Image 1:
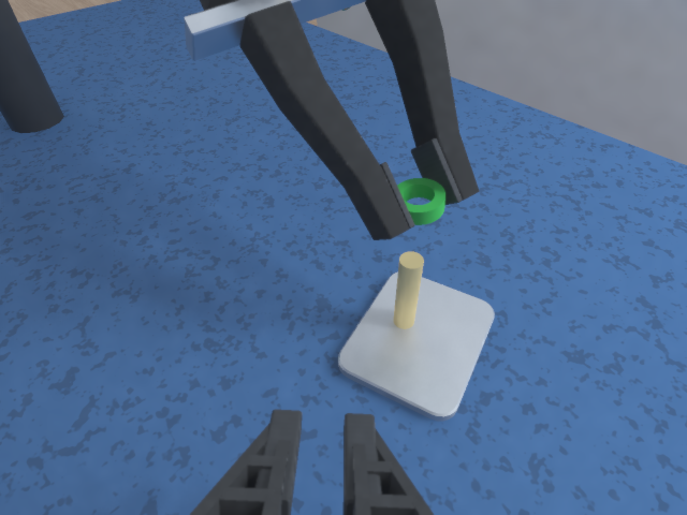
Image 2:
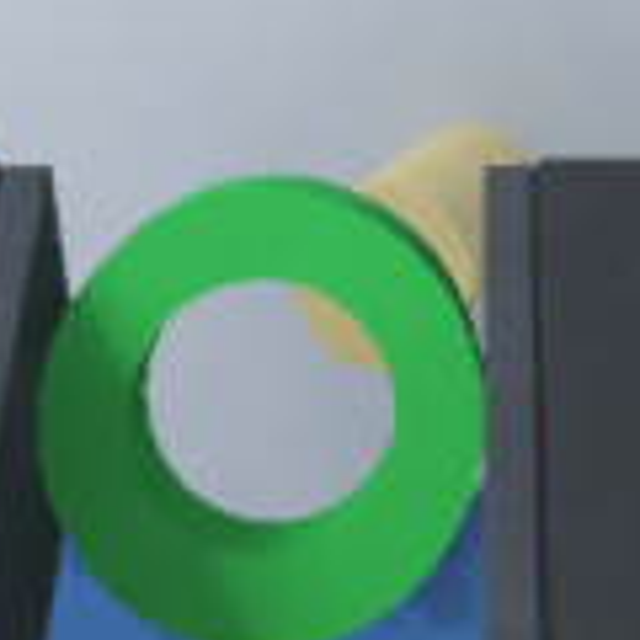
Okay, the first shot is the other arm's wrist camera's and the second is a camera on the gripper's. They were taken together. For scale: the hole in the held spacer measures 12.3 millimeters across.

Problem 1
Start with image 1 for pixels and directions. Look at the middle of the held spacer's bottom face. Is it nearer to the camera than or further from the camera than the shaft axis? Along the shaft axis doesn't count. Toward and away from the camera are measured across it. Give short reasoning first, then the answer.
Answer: Leading end at (418, 207), shaft at (411, 259)
Gap along the axis ≈ 28.2 mm
Pushed straight on, it lands at (412, 257)
Its miss has a component of 2.4 px further from the camera
Scale that way ≈ 1.59 px/mm
Offset = 2.4 / 1.59 = 1.5 mm
Answer: further
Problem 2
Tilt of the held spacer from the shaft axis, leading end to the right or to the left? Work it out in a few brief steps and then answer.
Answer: Leading end at (418, 207)
10 mm back along its center line: (418, 188)
If it were straight, that would be at (421, 187)
The difference has a component of 2.2 px to the left
At about 2.64 px/mm, that's 2.2 / 2.64 = 0.8 mm
Its tail end leans asin(0.8 / 10) = 5° that way, so its leading end points to the right
Answer: right
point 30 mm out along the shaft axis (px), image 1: (418, 206)
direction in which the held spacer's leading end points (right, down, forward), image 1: [0.11, 0.66, 0.74]
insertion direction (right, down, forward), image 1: [0.01, 0.71, 0.71]
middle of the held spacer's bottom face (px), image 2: (273, 389)
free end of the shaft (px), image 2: (382, 279)
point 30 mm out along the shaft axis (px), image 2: (288, 372)
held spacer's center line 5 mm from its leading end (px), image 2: (264, 410)
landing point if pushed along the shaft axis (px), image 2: (365, 298)
